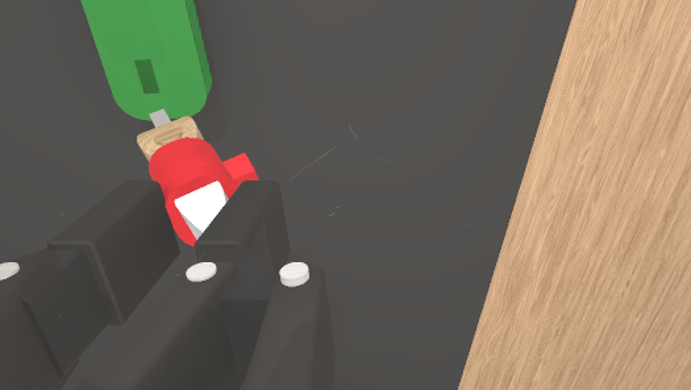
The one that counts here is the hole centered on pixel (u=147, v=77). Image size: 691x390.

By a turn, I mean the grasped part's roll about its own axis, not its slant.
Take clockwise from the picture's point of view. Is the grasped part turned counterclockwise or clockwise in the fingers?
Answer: Counterclockwise

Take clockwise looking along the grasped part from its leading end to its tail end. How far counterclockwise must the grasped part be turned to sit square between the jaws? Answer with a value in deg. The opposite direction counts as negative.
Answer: +9.0
